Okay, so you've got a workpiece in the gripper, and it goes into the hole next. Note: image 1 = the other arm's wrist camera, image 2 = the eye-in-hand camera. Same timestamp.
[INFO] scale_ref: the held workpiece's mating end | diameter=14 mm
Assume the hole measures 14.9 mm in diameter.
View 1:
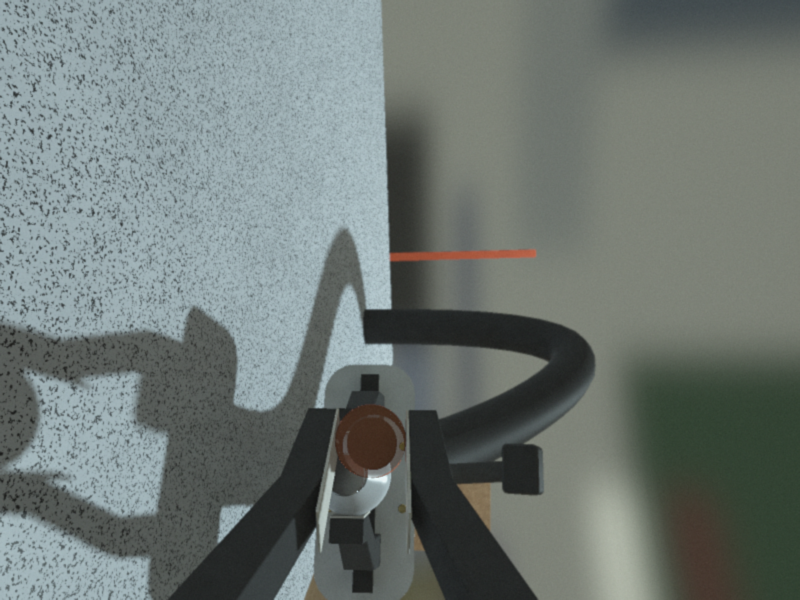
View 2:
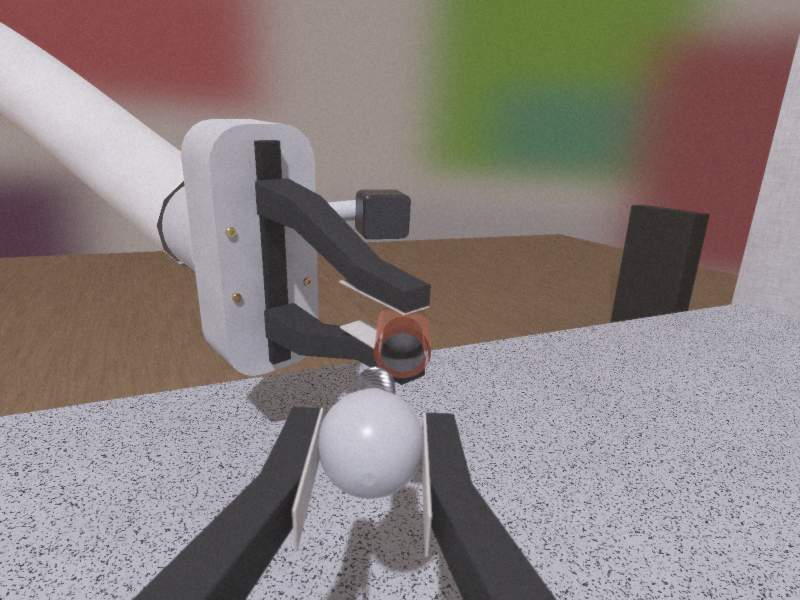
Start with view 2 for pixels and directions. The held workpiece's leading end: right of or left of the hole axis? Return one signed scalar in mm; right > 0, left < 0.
-9
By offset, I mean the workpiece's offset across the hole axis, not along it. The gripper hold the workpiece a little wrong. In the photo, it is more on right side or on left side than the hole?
Left side
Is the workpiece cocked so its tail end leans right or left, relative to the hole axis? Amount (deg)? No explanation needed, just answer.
1 degree right
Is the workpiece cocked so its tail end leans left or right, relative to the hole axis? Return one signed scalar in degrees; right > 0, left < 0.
1
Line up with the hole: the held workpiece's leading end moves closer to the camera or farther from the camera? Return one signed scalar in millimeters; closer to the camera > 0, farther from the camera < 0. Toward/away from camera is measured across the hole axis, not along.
10
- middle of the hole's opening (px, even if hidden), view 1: (373, 445)
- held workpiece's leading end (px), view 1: (344, 474)
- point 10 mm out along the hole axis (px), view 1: (374, 447)
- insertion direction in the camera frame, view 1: [0.01, -0.32, -0.95]
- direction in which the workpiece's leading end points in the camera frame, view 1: [0.01, -0.30, -0.95]
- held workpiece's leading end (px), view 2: (375, 383)
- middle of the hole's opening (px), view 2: (402, 353)
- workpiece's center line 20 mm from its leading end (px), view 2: (372, 418)
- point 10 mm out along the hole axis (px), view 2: (402, 367)
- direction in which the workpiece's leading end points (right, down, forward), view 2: [-0.01, -0.39, 0.92]
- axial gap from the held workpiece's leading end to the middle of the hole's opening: 6 mm
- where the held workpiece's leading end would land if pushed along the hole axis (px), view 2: (376, 375)
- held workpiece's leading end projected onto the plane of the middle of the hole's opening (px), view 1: (343, 474)
